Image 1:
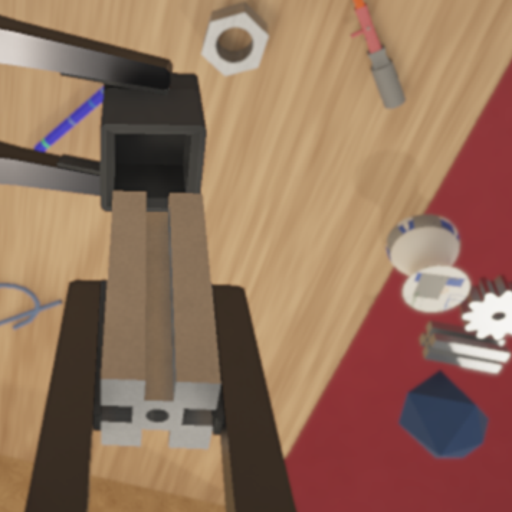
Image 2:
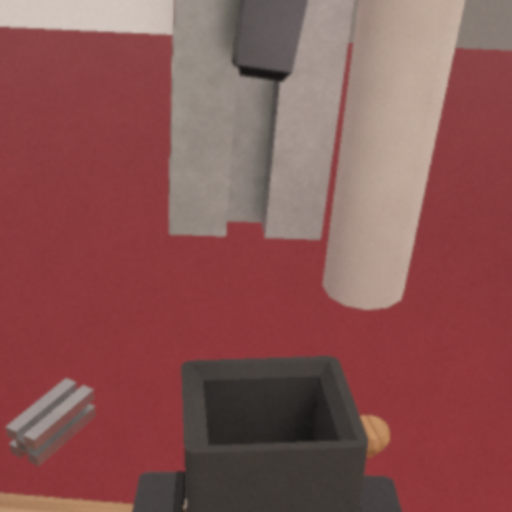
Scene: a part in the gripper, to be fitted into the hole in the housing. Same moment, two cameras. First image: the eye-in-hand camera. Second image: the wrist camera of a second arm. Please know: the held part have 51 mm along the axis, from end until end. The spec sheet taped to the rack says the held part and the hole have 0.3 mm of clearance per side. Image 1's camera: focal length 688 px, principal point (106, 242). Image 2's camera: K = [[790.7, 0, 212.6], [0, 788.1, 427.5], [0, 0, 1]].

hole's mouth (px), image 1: (151, 170)
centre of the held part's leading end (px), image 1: (155, 226)
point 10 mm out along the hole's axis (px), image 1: (152, 191)
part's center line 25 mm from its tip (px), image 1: (156, 305)
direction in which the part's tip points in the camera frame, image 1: [0.05, -0.67, 0.74]
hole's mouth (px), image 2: (267, 399)
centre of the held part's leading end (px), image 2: (239, 210)
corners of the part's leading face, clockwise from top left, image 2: (169, 185), (299, 190), (320, 239), (169, 234)
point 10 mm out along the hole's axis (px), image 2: (269, 346)
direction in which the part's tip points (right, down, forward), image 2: [-0.06, 0.82, 0.57]
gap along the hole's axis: 3.2 cm
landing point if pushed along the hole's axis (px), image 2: (237, 400)
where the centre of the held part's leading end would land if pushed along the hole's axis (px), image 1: (153, 155)
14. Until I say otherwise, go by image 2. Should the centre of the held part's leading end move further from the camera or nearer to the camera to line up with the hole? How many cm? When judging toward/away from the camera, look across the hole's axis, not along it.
0.0 cm
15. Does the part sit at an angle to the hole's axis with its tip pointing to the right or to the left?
left
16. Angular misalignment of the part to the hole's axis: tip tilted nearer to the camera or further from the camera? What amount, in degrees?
0 degrees
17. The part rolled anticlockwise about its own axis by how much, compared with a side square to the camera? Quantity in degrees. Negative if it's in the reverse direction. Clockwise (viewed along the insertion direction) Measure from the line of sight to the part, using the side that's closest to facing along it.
+6
